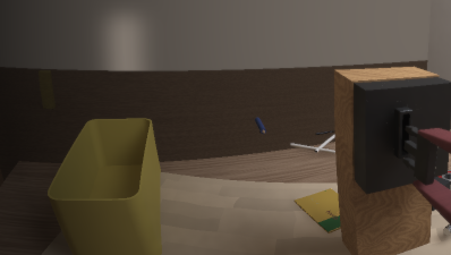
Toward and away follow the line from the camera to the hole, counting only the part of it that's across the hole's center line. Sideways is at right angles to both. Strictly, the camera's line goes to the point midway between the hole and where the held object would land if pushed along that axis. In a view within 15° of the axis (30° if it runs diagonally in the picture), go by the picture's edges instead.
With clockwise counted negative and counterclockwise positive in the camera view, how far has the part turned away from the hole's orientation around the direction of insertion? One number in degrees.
-3°
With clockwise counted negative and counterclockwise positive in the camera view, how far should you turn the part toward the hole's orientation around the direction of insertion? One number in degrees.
+3°
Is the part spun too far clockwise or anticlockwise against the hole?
clockwise
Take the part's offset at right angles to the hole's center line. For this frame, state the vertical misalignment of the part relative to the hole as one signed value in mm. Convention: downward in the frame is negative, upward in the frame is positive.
-5 mm
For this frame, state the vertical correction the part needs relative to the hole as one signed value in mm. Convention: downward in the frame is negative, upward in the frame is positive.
+5 mm
